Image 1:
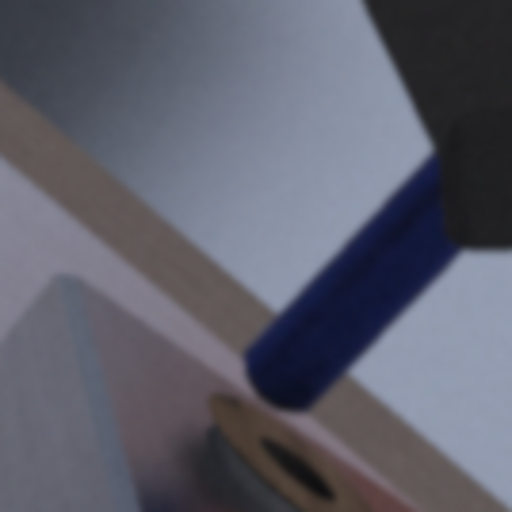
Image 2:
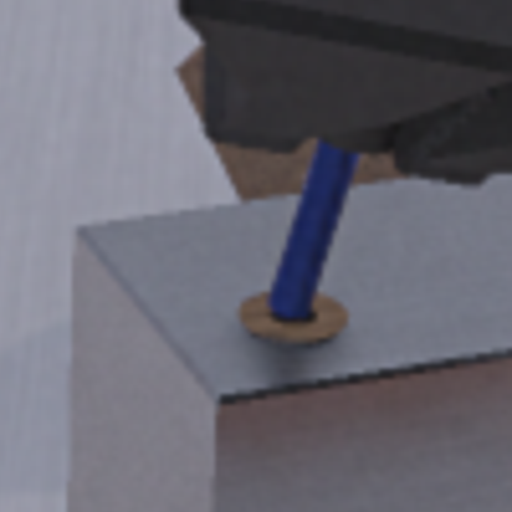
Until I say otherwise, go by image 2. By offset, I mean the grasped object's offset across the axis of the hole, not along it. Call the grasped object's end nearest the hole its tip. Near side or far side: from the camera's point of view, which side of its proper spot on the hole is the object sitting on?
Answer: Near side

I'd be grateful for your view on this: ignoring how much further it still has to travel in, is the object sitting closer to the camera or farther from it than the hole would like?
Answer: closer

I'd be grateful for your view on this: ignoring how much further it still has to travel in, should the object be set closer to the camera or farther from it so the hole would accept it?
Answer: farther

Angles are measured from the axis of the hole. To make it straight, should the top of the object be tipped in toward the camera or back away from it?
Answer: It should be tipped 4.5 degrees in toward the camera.

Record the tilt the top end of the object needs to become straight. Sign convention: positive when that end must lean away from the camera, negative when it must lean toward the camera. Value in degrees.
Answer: -4.5°

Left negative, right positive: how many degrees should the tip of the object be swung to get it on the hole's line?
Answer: 13.9°

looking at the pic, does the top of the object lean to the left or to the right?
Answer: right

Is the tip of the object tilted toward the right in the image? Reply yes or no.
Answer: no
